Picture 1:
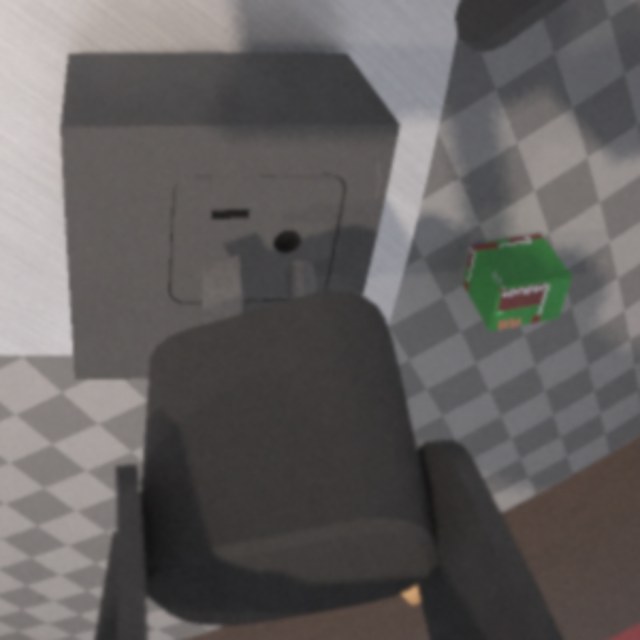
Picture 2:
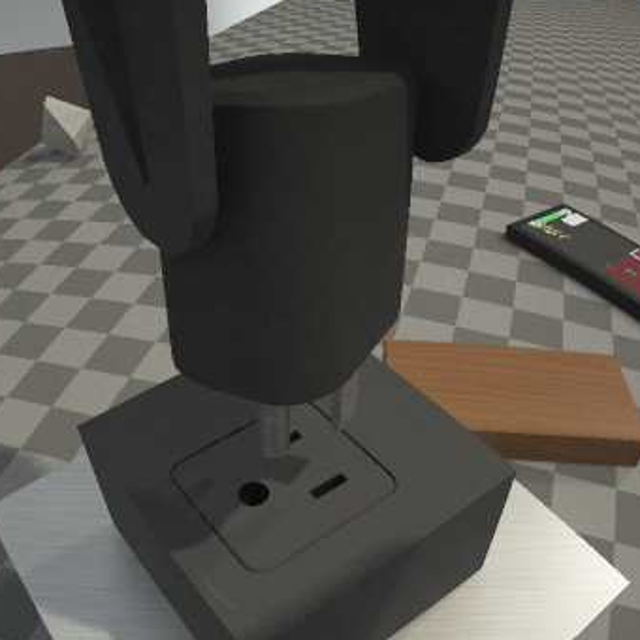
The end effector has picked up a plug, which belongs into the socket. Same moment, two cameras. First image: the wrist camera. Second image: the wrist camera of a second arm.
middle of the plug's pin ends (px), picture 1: (265, 279)
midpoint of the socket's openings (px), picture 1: (255, 242)
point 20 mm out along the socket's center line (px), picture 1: (276, 317)
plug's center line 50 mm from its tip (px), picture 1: (286, 563)
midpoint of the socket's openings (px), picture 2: (281, 477)
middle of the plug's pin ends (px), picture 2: (291, 428)
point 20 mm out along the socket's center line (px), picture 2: (276, 389)
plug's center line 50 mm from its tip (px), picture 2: (291, 95)
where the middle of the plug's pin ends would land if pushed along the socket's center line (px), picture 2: (293, 482)
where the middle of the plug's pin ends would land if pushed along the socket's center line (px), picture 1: (252, 232)
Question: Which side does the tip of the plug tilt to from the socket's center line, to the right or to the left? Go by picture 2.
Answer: left
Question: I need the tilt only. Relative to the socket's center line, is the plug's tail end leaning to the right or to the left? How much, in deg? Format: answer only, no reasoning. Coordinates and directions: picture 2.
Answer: right, 2 degrees
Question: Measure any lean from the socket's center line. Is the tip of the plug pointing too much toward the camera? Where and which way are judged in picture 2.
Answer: Yes
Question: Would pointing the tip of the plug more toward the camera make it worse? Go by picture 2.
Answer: Yes
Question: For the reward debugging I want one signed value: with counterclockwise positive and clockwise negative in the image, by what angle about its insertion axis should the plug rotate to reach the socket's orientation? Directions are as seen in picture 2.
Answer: -26°
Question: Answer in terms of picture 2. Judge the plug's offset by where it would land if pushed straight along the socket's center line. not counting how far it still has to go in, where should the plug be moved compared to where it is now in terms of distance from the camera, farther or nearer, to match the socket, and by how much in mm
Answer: farther, 1.3 mm
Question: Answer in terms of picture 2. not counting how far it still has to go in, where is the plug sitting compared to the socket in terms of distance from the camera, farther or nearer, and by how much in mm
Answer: nearer, 1.3 mm
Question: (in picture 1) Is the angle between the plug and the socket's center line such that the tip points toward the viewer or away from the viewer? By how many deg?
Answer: toward, 3 degrees
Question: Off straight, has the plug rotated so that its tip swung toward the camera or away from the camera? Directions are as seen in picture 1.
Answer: Toward the camera
